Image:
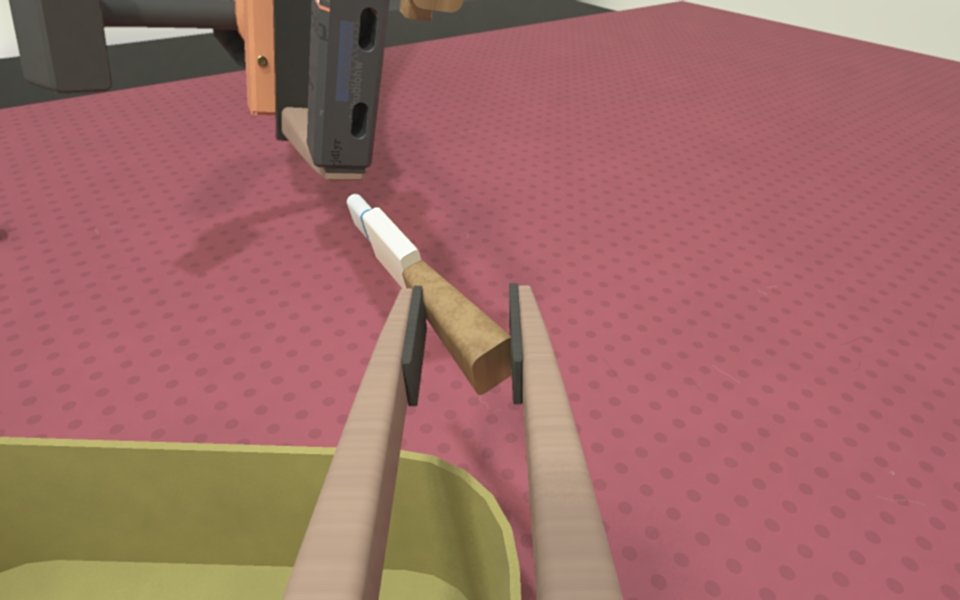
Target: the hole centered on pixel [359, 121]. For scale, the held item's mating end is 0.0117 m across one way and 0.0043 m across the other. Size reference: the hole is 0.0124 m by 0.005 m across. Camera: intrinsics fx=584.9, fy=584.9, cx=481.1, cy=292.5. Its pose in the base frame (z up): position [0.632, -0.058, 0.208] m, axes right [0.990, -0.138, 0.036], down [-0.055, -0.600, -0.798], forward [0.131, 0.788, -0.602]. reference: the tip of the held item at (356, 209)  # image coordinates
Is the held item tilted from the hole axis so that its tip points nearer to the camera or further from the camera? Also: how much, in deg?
nearer, 8 degrees
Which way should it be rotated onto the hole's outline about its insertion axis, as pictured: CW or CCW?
CW
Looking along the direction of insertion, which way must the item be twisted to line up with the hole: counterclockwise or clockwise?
clockwise
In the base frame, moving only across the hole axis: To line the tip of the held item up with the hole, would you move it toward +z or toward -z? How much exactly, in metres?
+z, 0.0083 m
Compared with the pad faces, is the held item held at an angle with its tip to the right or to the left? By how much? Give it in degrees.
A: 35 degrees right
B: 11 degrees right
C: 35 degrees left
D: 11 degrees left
C
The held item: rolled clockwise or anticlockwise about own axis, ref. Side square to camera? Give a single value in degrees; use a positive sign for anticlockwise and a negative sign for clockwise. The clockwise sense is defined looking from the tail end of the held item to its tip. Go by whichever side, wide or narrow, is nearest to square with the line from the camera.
-17
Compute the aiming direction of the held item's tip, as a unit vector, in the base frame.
[-0.47, 0.87, 0.13]
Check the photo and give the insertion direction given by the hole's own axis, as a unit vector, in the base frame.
[-0.24, 0.97, 0.07]
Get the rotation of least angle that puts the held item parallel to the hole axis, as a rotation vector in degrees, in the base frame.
[-4, 0, -14]
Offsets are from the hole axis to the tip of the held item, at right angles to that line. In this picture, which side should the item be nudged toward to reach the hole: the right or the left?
It should be nudged toward the right.
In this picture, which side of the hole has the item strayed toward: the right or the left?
It has strayed toward the left.
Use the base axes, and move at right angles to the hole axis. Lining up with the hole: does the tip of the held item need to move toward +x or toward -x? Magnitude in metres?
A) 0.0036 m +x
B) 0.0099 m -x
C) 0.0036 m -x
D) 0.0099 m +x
D
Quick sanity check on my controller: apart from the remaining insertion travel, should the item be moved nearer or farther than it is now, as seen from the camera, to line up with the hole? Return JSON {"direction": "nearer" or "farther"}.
{"direction": "nearer"}
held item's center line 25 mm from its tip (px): (401, 260)
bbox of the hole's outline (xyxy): [351, 102, 368, 138]
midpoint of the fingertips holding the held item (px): (466, 305)
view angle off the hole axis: 27 degrees
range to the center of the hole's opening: 20.3 cm
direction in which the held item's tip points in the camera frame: [-0.58, -0.60, 0.55]
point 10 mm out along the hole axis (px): (366, 134)
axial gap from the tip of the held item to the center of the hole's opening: 0.0386 m
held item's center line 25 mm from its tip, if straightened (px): (378, 261)
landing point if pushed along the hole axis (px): (331, 147)
